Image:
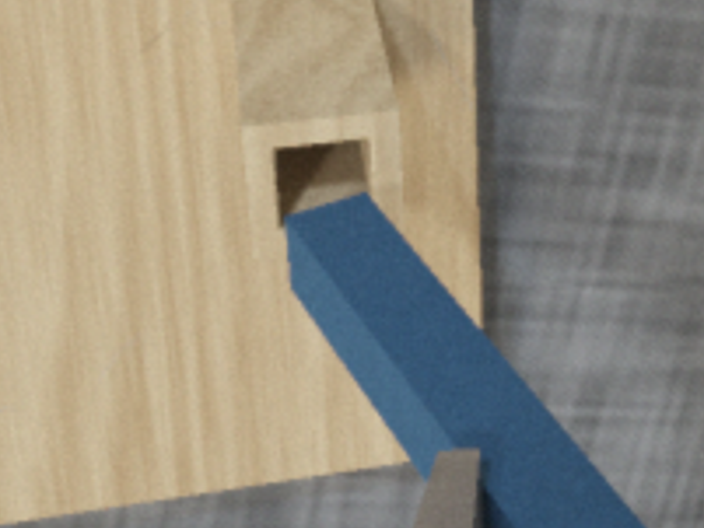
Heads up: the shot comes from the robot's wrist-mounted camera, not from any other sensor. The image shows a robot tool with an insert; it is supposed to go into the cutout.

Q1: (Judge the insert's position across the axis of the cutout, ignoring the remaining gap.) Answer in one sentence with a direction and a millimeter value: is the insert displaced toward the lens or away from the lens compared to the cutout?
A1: It is displaced 1 mm away from the lens.
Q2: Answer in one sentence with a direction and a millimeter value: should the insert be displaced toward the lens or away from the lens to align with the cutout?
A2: It should be displaced 1 mm toward the lens.
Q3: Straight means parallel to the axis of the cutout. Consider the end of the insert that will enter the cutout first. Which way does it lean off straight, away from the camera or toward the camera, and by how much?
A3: Toward the camera, 1.7°
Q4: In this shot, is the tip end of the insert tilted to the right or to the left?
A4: It's tilted to the left.
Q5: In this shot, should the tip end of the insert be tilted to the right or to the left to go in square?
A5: It should be tilted to the right.
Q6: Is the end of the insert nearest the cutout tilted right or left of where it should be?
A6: left
